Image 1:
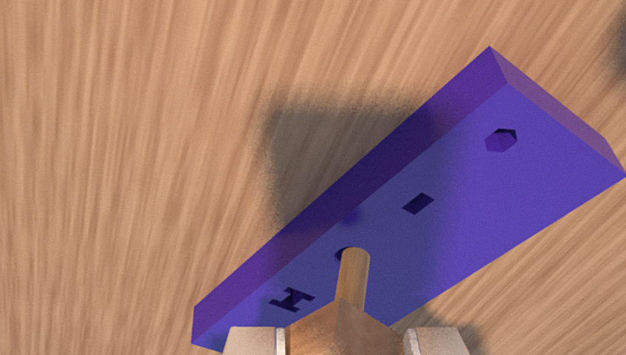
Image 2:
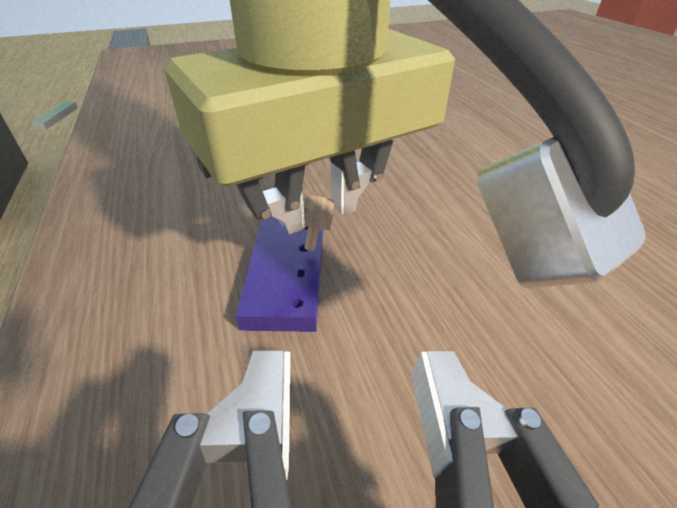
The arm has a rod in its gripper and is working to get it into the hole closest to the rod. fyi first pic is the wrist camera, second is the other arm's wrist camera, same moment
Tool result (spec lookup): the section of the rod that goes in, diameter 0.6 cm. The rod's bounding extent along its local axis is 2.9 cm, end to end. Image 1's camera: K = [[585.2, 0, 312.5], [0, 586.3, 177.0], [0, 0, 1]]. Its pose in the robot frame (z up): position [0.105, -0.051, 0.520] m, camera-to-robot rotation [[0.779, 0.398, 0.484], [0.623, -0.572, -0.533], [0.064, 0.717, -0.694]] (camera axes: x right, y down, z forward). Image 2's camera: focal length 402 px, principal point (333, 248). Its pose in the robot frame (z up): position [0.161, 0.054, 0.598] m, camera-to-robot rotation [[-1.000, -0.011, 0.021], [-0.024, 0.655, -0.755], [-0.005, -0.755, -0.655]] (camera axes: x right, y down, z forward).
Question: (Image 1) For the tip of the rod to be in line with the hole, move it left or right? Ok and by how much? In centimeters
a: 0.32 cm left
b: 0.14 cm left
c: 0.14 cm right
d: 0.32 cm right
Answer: b
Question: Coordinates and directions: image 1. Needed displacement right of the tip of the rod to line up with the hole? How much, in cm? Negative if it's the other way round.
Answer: -0.14
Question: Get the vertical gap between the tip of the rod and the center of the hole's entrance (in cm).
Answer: 0.53
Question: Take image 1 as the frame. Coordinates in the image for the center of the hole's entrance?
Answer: (349, 256)
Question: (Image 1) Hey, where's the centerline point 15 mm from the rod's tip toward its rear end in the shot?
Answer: (347, 315)
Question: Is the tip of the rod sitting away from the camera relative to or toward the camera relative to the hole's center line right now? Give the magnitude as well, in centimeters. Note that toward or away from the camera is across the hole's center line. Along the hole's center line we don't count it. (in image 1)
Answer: 0.70 cm toward
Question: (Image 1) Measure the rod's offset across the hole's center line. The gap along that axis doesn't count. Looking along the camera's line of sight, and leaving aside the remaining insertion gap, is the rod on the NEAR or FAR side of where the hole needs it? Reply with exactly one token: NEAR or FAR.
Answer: NEAR
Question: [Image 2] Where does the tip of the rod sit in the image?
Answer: (309, 247)
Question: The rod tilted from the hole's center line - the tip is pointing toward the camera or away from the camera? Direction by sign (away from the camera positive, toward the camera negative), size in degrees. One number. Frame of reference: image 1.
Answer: 3
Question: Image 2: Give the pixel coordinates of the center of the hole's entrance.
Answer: (304, 247)
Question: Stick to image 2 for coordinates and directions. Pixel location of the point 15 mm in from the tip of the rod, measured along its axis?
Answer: (314, 225)
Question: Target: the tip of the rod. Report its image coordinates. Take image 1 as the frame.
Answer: (356, 256)
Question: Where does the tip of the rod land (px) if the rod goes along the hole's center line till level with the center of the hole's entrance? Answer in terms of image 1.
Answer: (353, 236)
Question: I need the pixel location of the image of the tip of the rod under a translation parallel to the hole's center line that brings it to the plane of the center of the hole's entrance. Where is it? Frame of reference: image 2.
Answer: (310, 254)
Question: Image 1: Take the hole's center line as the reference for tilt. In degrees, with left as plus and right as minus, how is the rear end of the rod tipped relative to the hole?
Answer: +13°
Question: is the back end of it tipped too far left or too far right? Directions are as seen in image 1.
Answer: left
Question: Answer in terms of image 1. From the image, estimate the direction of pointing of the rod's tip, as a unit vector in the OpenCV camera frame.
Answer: [0.17, -0.69, 0.70]
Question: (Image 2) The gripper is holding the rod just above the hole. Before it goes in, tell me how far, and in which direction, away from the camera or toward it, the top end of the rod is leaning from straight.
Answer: 6 degrees, away from the camera
